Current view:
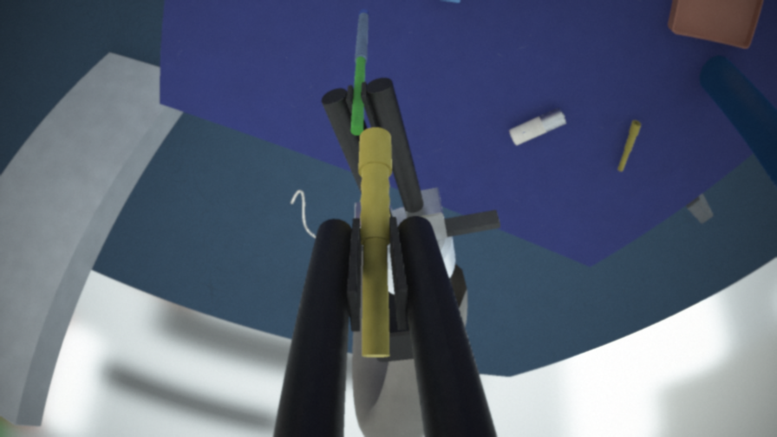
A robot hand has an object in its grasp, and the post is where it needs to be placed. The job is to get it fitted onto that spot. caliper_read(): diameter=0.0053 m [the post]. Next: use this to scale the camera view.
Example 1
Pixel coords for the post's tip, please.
[357, 130]
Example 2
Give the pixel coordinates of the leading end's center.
[375, 137]
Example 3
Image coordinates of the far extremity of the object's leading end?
[375, 147]
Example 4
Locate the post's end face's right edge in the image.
[363, 130]
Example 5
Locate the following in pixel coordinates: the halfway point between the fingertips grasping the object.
[375, 234]
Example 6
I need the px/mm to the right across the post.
2.3
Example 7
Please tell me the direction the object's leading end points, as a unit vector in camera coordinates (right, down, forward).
[-0.02, -0.88, 0.48]
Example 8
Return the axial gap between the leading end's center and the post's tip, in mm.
4.2 mm
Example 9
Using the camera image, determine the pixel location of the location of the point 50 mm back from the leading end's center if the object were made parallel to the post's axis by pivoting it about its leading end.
[377, 234]
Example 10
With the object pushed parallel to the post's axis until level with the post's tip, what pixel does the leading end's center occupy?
[375, 131]
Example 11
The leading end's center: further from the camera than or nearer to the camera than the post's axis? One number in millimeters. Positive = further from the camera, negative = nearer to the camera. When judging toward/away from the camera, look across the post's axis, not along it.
0.4
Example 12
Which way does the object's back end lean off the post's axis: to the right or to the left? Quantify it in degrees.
Left, 1 degree
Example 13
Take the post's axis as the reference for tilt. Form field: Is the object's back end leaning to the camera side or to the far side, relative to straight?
The back end leans 10° to the far side.
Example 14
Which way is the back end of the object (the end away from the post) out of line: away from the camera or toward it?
Away from the camera
